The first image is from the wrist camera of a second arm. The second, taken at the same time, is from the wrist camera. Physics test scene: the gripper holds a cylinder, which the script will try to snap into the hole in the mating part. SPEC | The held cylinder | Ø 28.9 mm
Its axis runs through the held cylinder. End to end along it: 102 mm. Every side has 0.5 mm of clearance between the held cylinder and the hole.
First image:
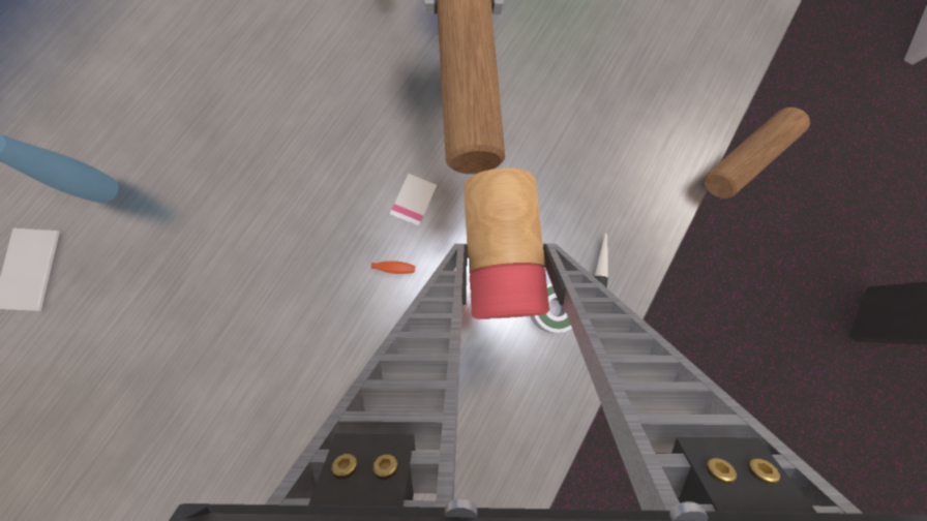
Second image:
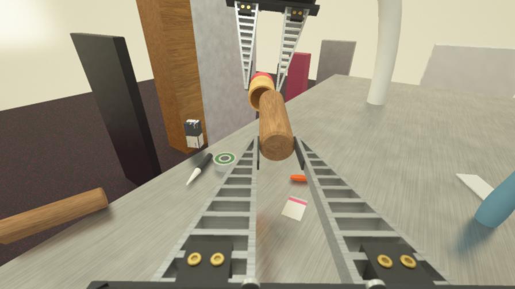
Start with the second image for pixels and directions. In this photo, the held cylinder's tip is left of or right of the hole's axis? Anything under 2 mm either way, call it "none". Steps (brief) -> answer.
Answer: Tip at (271, 100), hole at (262, 99)
Gap along the axis ≈ 10.2 mm
Pushed straight in, it lands at (270, 97)
Its miss has a component of 8.9 px right
Scale that way ≈ 0.81 px/mm
Offset = 8.9 / 0.81 = 11.0 mm
Answer: Right
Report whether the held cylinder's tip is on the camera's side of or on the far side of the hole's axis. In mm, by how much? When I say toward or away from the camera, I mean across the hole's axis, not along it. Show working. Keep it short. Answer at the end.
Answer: The second image: tip at (271, 100), hole at (262, 99)
The first image: tip at (475, 163), hole at (499, 183)
Let g be the gap along the axis, d the offset away from the second image's camera, and s the offset to the right in the second image
s ≈ 11.0 mm
In the second image it looks 2.6 mm out along the axis: 0.36 g + 0.93 d - 0.05 s = 2.6
In the first image it looks 10.8 mm out along the axis: 0.92 g - 0.37 d + 0.11 s = 10.8
Solving: g = 10.2 mm, d = -0.6 mm
Answer: Camera's side, 0.6 mm
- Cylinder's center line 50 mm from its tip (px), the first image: (468, 72)
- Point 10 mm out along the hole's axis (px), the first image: (497, 164)
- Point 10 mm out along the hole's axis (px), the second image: (262, 102)
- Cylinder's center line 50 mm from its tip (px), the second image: (273, 119)
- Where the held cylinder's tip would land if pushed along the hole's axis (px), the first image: (477, 183)
